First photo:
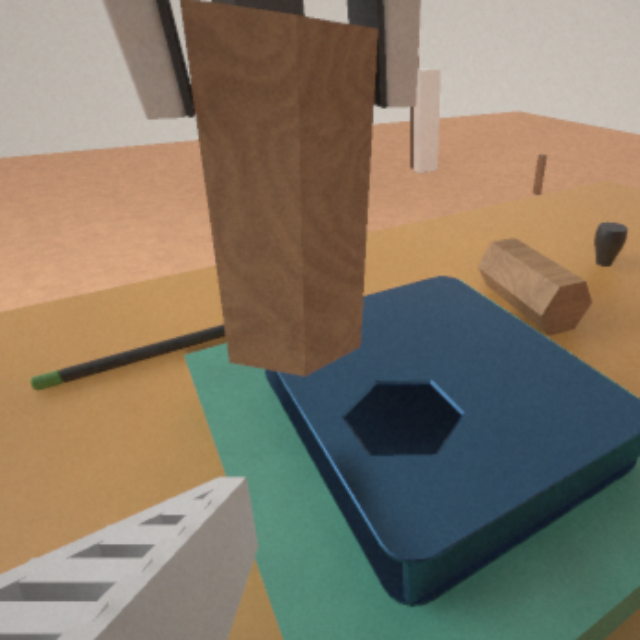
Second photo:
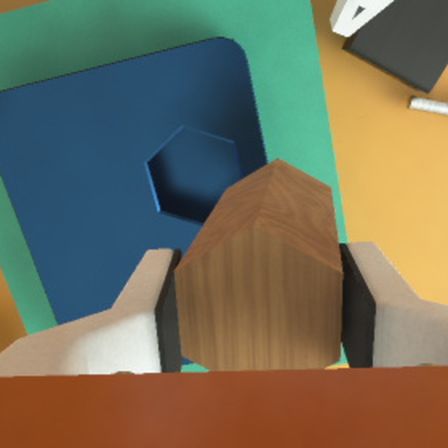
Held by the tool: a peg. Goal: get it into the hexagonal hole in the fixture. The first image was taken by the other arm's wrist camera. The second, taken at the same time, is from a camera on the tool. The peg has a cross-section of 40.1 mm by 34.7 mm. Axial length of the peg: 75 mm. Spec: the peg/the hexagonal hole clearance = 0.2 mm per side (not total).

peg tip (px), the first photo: (292, 334)
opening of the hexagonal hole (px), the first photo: (403, 414)
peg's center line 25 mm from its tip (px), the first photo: (289, 253)
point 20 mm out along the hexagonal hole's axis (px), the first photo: (402, 368)
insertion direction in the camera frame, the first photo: [-0.02, 0.82, 0.57]
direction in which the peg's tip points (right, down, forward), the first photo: [-0.13, 0.83, 0.54]
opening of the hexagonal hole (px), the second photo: (195, 178)
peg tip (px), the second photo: (278, 217)
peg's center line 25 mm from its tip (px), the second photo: (273, 240)
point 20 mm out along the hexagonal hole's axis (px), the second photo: (190, 190)
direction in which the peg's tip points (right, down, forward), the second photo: [0.15, -0.36, 0.92]
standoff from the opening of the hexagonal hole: 0.036 m
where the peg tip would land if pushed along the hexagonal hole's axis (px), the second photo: (274, 190)
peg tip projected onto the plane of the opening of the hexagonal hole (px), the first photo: (308, 425)
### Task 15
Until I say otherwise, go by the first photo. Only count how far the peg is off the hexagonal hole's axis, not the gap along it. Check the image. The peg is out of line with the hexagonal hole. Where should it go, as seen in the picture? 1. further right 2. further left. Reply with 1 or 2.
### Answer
1
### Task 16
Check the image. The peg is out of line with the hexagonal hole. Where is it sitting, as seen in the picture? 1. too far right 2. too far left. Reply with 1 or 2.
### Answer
2
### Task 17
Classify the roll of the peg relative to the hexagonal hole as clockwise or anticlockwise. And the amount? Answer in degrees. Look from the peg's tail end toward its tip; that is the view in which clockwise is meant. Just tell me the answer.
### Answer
10° clockwise
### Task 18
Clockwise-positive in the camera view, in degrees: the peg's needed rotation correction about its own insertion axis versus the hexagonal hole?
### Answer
-10°
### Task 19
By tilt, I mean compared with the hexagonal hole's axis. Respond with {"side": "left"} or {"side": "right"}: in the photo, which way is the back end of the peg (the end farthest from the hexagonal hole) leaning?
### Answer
{"side": "right"}
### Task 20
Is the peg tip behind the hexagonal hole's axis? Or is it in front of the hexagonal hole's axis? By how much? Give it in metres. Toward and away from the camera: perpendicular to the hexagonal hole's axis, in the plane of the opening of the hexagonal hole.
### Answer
0.000 m
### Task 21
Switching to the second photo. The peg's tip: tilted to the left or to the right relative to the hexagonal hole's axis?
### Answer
right
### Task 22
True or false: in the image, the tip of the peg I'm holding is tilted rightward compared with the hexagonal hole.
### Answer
True
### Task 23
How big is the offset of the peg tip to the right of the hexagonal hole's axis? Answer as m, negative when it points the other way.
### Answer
0.031
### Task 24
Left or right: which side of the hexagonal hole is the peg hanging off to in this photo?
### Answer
right
